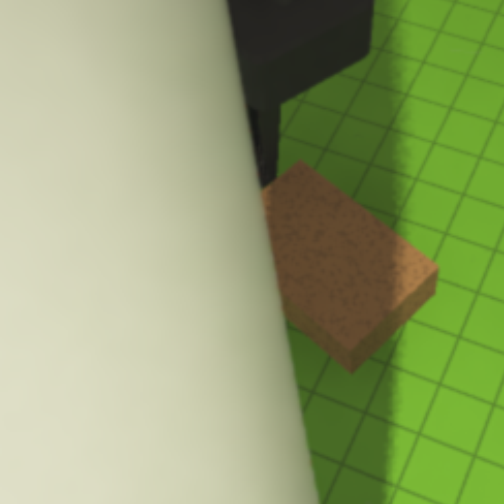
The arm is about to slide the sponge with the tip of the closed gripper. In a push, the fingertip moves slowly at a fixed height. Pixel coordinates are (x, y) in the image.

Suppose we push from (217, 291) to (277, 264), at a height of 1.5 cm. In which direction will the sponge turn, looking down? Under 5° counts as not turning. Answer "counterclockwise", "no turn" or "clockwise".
clockwise
